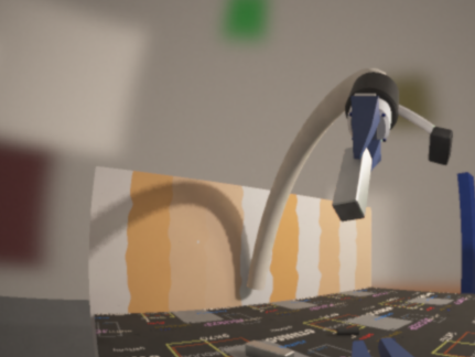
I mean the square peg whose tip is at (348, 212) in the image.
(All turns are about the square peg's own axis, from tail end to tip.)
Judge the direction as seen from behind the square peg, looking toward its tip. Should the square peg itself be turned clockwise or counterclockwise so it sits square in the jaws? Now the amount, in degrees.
counterclockwise, 17°
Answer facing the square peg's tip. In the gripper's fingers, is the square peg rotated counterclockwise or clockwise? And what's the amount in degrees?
counterclockwise, 17°
